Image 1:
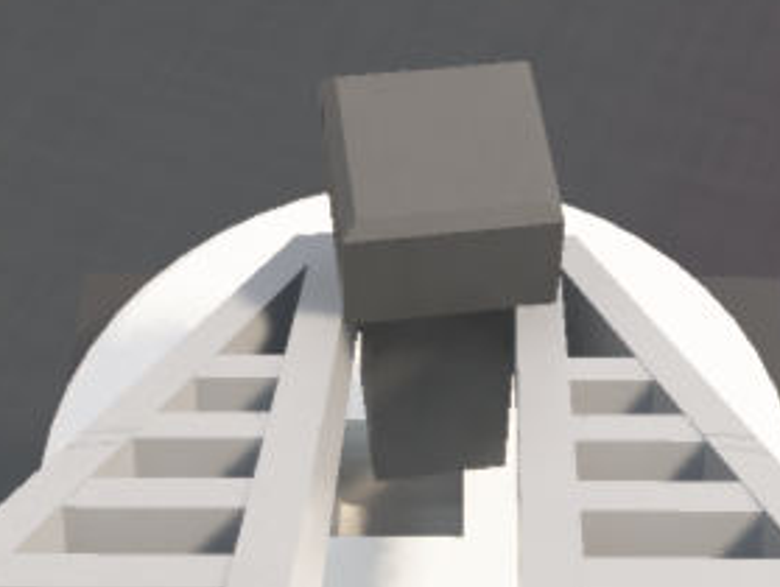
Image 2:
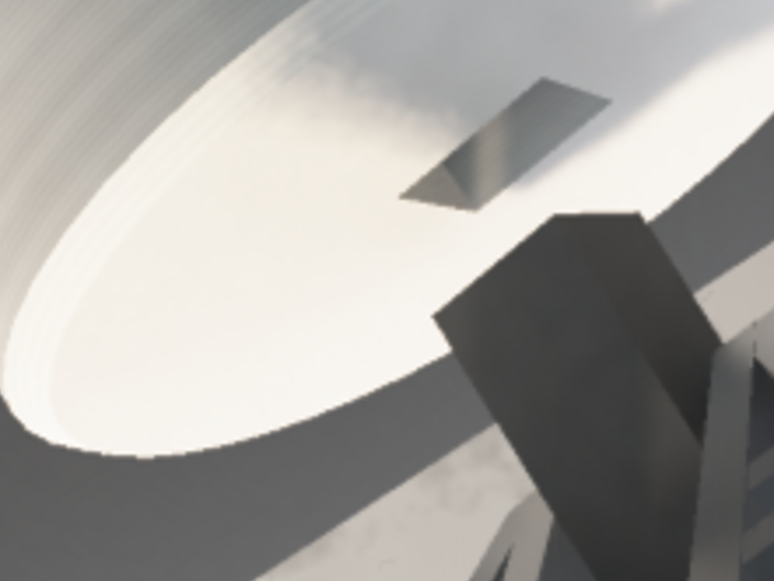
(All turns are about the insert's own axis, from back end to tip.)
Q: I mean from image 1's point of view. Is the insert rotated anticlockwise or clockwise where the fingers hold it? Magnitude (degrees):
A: anticlockwise, 9.3°

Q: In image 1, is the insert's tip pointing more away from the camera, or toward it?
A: away

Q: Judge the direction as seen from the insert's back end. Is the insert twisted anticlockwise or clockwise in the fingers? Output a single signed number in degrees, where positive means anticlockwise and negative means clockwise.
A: 9.3
